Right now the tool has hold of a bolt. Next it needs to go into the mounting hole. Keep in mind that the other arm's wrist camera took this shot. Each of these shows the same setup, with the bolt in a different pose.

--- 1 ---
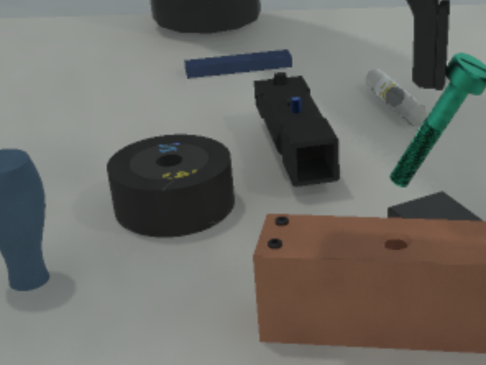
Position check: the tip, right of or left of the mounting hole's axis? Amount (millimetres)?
right, 0.4 mm
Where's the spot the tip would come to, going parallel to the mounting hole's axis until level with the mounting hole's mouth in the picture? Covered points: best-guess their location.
(396, 237)

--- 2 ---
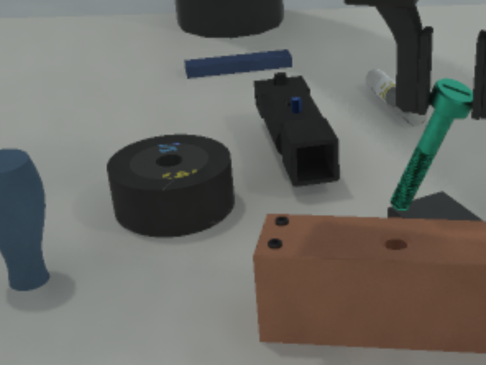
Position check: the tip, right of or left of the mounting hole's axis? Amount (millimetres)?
right, 0.8 mm
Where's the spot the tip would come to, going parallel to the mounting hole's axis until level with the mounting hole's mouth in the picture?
(398, 234)

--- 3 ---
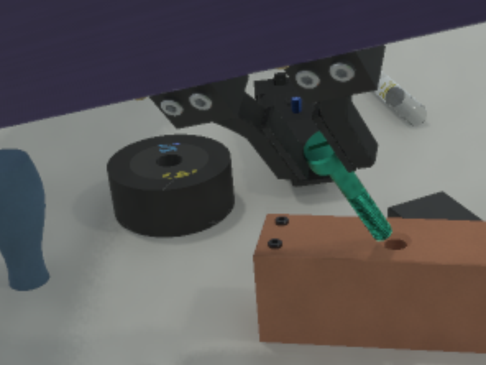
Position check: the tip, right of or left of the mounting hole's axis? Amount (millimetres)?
left, 3.6 mm
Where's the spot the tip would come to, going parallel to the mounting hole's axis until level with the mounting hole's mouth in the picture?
(382, 245)

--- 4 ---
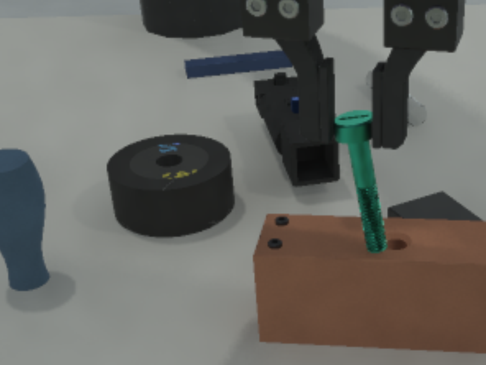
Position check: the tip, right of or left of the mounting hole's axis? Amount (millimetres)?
left, 5.2 mm
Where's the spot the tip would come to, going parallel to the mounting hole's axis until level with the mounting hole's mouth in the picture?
(377, 250)

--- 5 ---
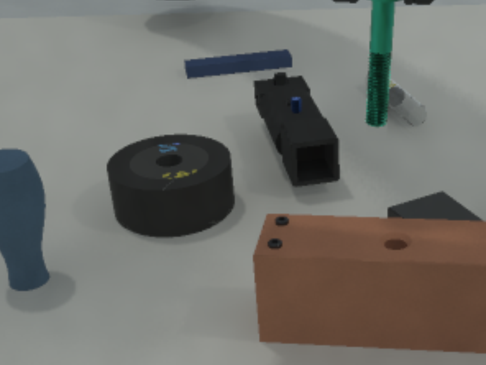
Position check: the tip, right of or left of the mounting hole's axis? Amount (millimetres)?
left, 5.9 mm
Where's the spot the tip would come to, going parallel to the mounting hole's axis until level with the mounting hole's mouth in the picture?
(375, 232)

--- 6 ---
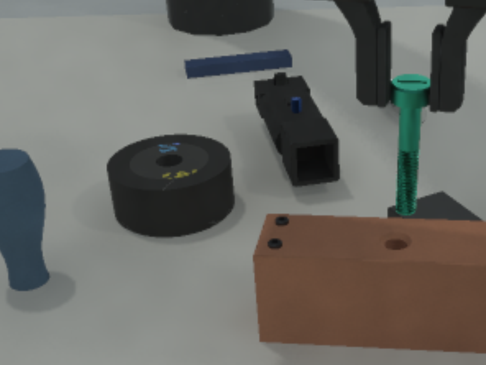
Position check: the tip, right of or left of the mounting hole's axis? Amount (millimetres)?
right, 2.7 mm
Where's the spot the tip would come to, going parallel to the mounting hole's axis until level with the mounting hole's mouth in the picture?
(404, 233)

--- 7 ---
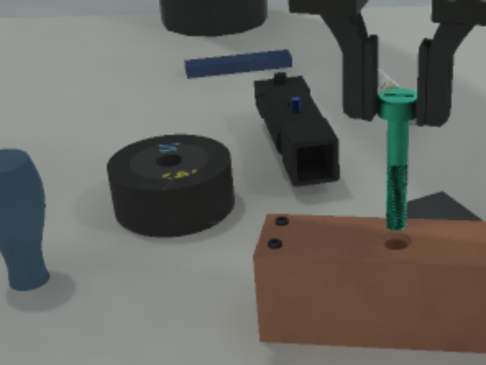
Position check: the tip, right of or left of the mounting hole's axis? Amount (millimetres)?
0.0 mm
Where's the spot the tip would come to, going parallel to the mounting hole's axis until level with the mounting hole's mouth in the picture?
(395, 240)

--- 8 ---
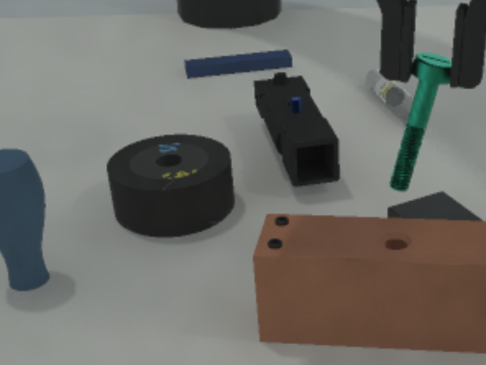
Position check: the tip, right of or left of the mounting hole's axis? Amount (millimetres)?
right, 0.5 mm
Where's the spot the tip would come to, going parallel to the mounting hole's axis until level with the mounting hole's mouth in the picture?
(397, 216)
